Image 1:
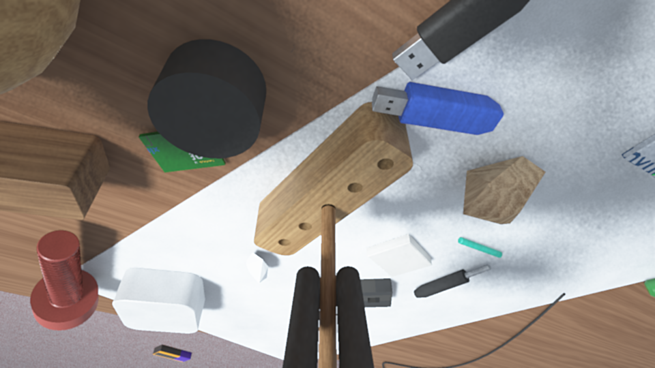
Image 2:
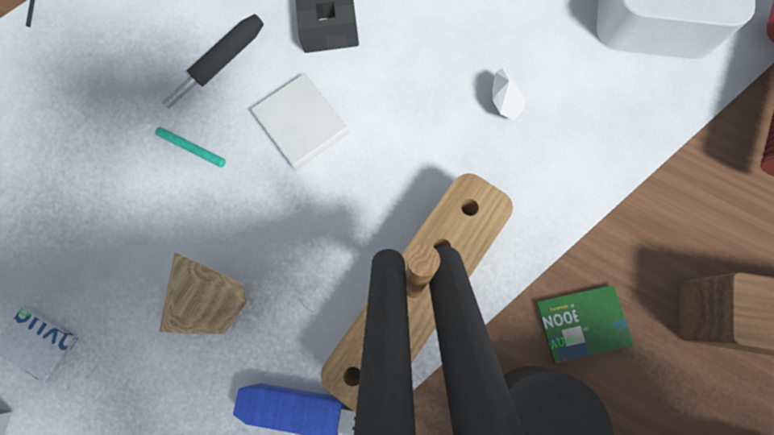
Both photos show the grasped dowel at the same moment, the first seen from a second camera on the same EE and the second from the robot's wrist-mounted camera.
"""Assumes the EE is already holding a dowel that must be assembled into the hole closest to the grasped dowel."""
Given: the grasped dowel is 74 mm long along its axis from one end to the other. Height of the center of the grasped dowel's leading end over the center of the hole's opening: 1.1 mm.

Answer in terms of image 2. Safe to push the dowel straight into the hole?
Yes. It's lined up and straight, so guide it straight in.
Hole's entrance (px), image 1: [328, 208]
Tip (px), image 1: [328, 210]
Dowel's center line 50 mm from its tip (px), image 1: [327, 318]
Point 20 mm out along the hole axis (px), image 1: [328, 245]
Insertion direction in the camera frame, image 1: [0.01, -0.76, 0.65]
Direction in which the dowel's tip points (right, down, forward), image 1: [0.01, -0.76, 0.65]
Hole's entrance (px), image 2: [413, 288]
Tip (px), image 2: [413, 288]
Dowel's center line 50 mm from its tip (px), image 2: [419, 273]
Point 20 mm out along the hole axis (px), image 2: [415, 284]
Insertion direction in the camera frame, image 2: [0.03, 0.23, 0.97]
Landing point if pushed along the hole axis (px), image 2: [413, 289]
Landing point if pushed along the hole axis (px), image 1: [328, 208]
